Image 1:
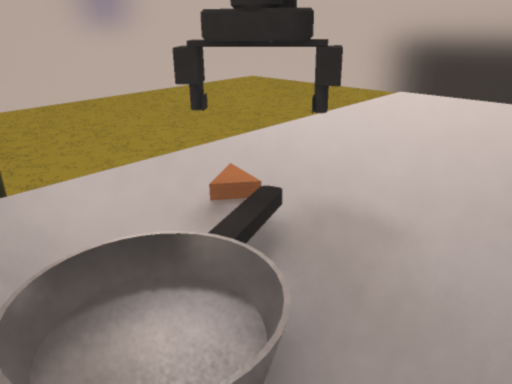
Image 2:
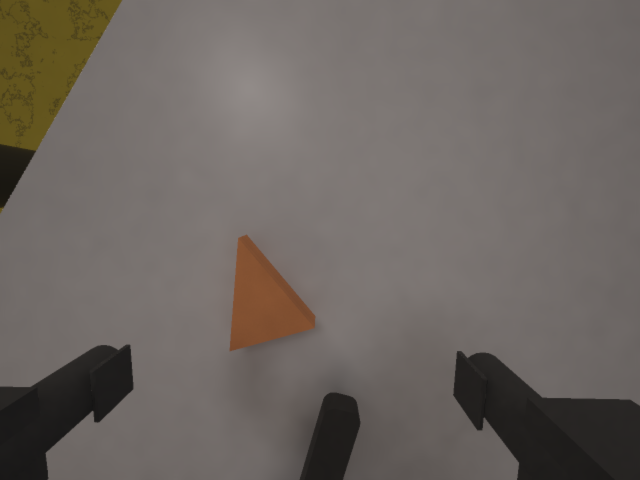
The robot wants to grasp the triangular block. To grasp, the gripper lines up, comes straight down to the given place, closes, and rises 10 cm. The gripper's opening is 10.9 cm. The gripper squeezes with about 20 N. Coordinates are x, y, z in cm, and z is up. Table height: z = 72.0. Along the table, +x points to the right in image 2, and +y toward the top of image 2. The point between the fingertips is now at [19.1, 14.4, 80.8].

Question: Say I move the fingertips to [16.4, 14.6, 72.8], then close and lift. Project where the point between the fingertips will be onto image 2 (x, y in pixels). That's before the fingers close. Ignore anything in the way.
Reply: [262, 291]

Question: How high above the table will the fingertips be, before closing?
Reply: 0.8 cm

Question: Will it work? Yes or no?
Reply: Yes

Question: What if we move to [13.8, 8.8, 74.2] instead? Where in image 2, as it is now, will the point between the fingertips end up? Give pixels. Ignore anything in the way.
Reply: [218, 391]

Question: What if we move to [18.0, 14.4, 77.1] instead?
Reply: [278, 323]
